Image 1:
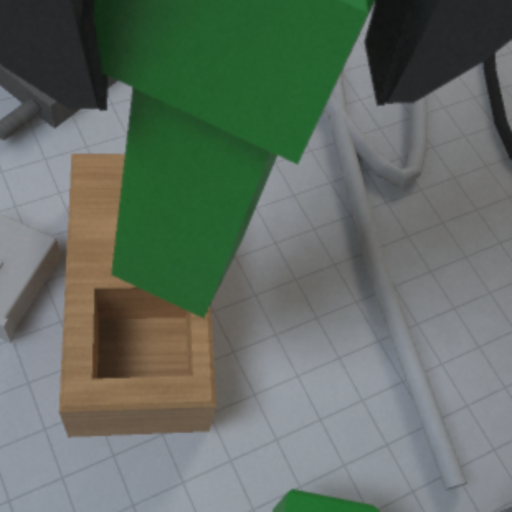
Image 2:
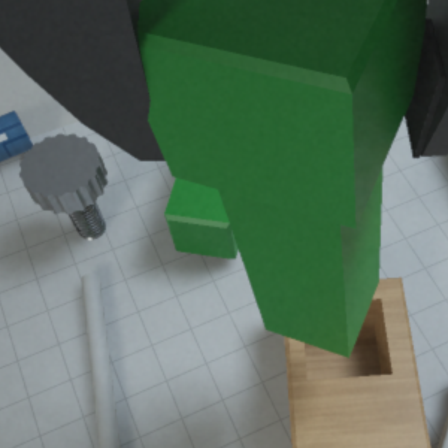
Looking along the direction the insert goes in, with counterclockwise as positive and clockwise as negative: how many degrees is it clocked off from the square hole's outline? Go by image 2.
-26°
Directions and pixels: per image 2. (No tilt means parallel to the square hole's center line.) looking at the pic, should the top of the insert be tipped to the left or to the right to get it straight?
right
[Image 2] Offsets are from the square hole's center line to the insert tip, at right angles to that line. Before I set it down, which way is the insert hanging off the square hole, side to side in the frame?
Left
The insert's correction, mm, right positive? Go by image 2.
6.5 mm
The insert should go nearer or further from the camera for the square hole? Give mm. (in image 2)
Further, 5.6 mm.
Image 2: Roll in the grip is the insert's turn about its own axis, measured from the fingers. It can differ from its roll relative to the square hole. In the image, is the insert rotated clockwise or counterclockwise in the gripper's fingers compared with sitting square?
clockwise
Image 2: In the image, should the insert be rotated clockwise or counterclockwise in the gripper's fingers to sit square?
counterclockwise
